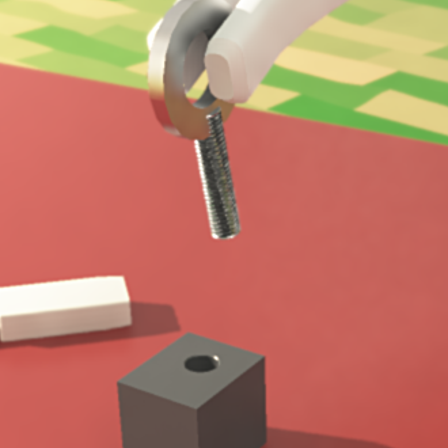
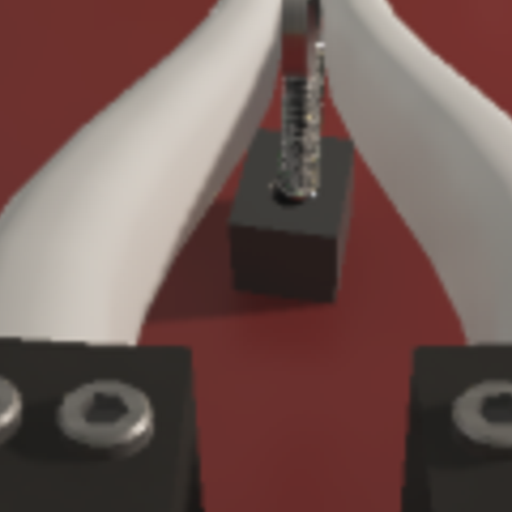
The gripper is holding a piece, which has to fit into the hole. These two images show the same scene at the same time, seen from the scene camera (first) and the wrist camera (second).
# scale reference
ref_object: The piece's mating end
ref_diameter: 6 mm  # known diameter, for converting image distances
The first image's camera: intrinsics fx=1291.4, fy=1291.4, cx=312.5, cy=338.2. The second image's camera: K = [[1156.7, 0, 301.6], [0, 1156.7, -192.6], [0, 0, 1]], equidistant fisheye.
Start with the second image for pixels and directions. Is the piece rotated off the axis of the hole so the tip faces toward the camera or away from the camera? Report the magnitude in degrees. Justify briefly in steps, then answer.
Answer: Tip at (298, 186)
30 mm back along its center line: (306, 22)
If it were straight, that would be at (298, 46)
The difference has a component of 26.4 px away from the camera
At about 4.87 px/mm, that's 26.4 / 4.87 = 5.4 mm
Its rear end leans asin(5.4 / 30) = 10° that way, so its tip points toward the camera
Answer: 10° toward

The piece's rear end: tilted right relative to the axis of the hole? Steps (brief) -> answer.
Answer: Tip at (298, 186)
30 mm back along its center line: (306, 22)
If it were straight, that would be at (298, 46)
The difference has a component of 8.6 px right
At about 7.24 px/mm, that's 8.6 / 7.24 = 1.2 mm
Its rear end leans asin(1.2 / 30) = 2° that way, so its tip points left
Answer: Yes

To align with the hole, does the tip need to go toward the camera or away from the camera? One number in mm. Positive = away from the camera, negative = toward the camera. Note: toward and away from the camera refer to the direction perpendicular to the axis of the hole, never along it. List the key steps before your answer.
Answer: The second image: tip at (298, 186), hole at (289, 191)
The first image: tip at (226, 231), hole at (201, 363)
Let g be the gap along the axis, d the offset away from the second image's camera, and s the offset to the right in the second image
s ≈ 1.5 mm
In the second image it looks 0.7 mm out along the axis: 0.64 g + 0.77 d = 0.7
In the first image it looks 26.1 mm out along the axis: 0.86 g - 0.45 d + 0.23 s = 26.1
Solving: g = 21.2 mm, d = -16.7 mm
Answer: 16.7
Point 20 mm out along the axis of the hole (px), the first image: (197, 272)
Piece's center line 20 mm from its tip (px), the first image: (211, 145)
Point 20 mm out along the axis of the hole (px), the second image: (288, 114)
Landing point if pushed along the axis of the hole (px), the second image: (298, 266)
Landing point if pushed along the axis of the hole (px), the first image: (229, 324)

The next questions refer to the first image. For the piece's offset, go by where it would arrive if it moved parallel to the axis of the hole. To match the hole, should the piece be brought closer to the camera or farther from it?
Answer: Closer
